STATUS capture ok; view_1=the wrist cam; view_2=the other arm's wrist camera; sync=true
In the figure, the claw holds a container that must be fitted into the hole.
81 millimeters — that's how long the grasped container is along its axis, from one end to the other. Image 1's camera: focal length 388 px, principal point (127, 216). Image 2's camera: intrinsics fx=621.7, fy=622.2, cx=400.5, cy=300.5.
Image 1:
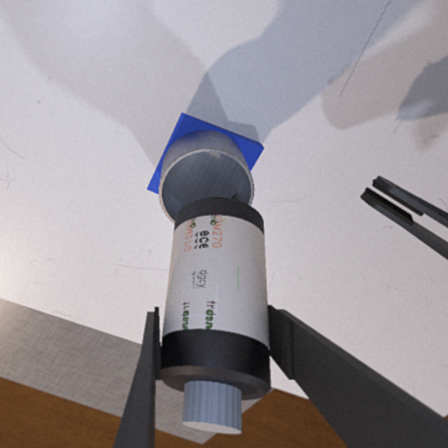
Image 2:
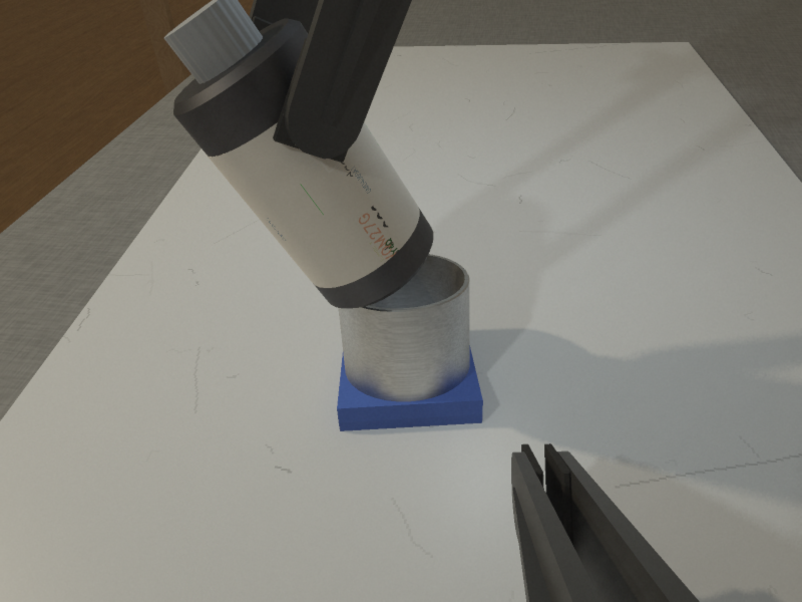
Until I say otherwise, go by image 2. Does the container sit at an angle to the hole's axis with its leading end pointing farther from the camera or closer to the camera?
farther
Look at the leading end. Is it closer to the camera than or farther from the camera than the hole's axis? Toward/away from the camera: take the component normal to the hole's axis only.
closer
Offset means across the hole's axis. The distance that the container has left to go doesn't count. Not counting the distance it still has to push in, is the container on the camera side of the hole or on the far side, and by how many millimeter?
On the camera side, 9 mm.
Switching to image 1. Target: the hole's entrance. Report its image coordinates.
(205, 193)
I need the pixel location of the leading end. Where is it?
(218, 220)
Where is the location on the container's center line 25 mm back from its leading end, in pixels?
(216, 271)
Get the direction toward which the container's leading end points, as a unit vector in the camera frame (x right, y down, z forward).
[0.16, -0.82, 0.56]
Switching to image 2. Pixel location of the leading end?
(381, 266)
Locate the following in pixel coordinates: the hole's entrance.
(402, 278)
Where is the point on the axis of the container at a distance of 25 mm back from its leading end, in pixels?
(334, 202)
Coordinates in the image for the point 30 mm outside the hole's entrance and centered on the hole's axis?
(397, 187)
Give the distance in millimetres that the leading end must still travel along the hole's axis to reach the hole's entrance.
9 mm
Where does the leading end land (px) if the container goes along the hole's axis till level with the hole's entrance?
(383, 292)
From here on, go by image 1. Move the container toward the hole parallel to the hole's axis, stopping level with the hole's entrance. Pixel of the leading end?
(216, 212)
